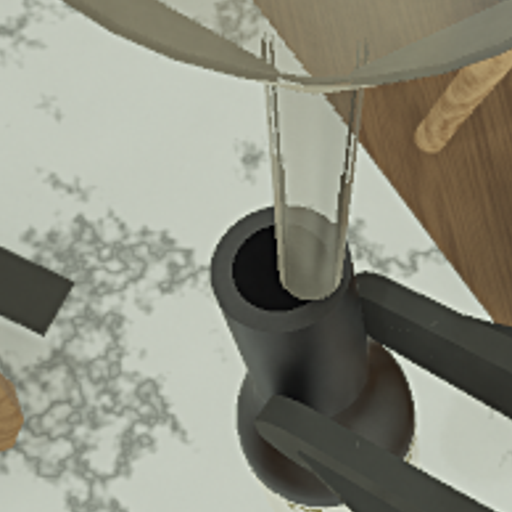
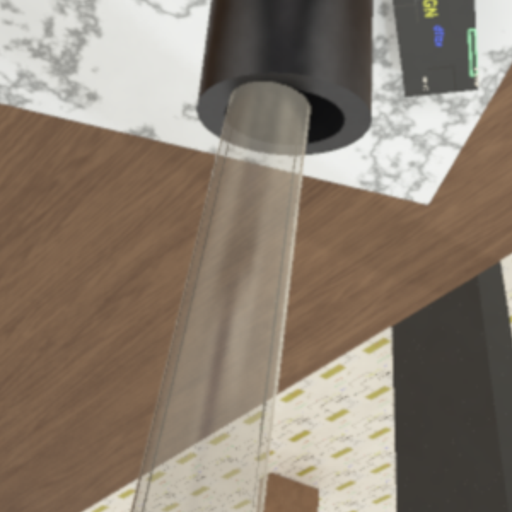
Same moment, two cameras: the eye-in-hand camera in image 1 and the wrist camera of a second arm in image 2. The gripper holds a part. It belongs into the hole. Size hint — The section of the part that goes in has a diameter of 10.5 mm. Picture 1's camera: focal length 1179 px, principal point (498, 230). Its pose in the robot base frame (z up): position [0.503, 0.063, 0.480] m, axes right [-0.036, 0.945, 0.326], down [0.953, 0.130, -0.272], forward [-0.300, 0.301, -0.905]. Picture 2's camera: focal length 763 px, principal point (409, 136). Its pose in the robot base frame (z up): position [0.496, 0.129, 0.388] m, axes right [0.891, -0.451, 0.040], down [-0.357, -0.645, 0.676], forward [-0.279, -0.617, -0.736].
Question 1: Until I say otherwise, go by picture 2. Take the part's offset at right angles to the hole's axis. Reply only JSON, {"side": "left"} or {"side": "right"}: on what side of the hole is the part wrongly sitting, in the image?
{"side": "left"}

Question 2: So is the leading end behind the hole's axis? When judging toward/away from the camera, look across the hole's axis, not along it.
No

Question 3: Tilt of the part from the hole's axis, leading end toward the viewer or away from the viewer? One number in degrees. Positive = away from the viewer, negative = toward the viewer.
5

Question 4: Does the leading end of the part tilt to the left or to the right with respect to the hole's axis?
Right

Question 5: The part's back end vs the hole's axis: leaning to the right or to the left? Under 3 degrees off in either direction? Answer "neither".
Left
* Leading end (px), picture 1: (310, 271)
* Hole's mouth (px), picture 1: (281, 267)
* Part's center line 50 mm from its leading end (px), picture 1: (315, 49)
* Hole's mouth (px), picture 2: (285, 118)
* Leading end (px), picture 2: (270, 105)
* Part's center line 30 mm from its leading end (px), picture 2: (218, 394)
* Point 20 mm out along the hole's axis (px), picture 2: (273, 295)
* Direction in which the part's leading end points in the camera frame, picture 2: [0.05, -0.84, 0.54]
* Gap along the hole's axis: 1 mm
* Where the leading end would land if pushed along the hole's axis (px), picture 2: (270, 100)
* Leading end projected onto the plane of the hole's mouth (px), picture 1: (311, 273)

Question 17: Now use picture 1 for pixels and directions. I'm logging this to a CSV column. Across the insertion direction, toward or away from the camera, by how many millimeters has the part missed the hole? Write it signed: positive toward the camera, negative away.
2
